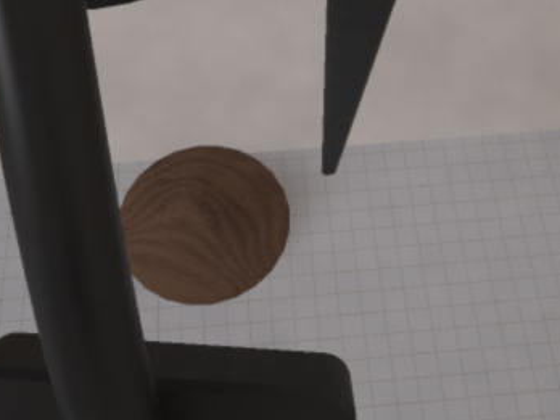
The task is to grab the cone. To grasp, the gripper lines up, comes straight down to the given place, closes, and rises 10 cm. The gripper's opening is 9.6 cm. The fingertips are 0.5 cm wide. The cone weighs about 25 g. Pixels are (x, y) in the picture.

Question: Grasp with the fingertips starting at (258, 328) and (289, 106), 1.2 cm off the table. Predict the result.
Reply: The fingers miss it, and close on air.
